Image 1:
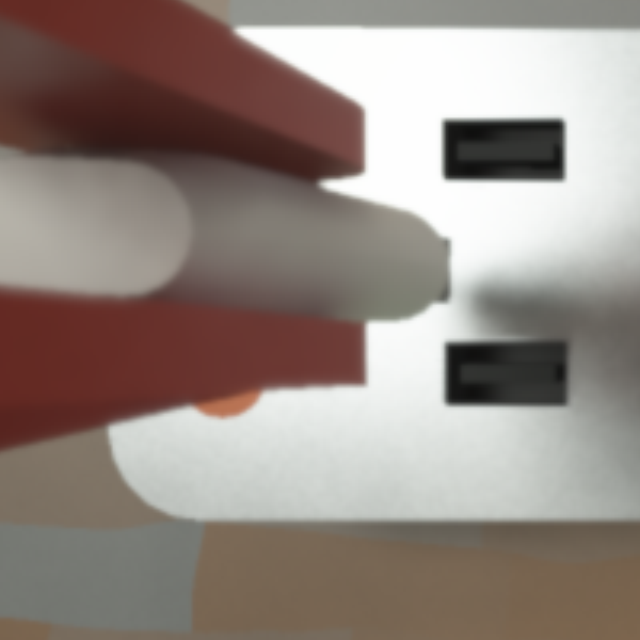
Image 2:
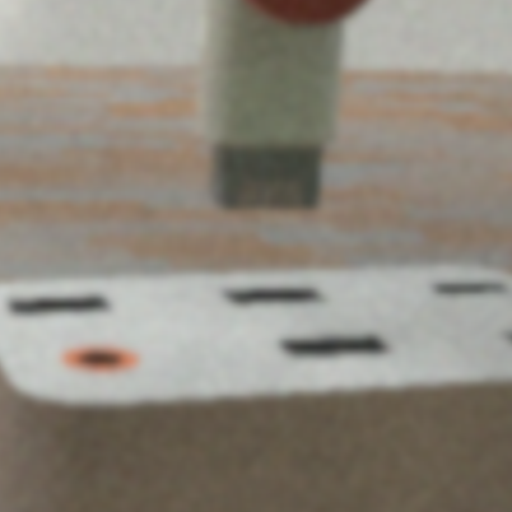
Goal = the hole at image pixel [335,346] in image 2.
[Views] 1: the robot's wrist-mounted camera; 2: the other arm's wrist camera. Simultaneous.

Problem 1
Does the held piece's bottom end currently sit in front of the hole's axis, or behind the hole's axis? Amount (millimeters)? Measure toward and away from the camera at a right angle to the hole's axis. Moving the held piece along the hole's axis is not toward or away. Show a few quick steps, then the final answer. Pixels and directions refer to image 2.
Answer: Image 2: leading end at [264, 204], hole at [335, 346]
Image 1: leading end at [384, 267], hole at [505, 373]
Let g be the gap along the axis, d the offset away from image 2's camera, and s the offset to the right in image 2
s ≈ -10.7 mm
In image 2 it looks 18.5 mm out along the axis: 0.96 g + 0.29 d + 0.01 s = 18.5
In image 1 it looks -12.0 mm across the axis (down is positive): -0.89 d + 0.46 s = -12.0
Solving: g = 17.0 mm, d = 8.0 mm
So: 8.0 mm behind
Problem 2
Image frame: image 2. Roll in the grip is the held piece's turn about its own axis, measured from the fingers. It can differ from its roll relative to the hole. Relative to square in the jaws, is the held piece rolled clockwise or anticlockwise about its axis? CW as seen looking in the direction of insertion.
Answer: clockwise
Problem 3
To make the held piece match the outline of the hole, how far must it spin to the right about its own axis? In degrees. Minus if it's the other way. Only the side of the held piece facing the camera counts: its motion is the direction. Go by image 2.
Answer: 3
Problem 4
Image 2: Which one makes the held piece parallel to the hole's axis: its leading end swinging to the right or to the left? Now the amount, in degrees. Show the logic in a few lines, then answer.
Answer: Leading end at [264, 204]
20 mm back along its center line: [271, 57]
If it were straight, that would be at [271, 57]
The difference has a component of 0.0 px to the left
At about 7.57 px/mm, that's 0.0 / 7.57 = 0.0 mm
Its rear end leans asin(0.0 / 20) = 0° that way
So: 0 degrees
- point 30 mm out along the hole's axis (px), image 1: [410, 384]
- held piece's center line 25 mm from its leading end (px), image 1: [266, 251]
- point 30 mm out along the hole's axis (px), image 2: [350, 123]
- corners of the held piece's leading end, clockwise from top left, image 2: [209, 199], [304, 198], [319, 209], [221, 210]
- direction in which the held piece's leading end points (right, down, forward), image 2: [-0.04, 0.94, 0.34]
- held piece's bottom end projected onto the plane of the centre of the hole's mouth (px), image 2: [258, 325]
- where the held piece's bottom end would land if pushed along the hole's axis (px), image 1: [441, 274]
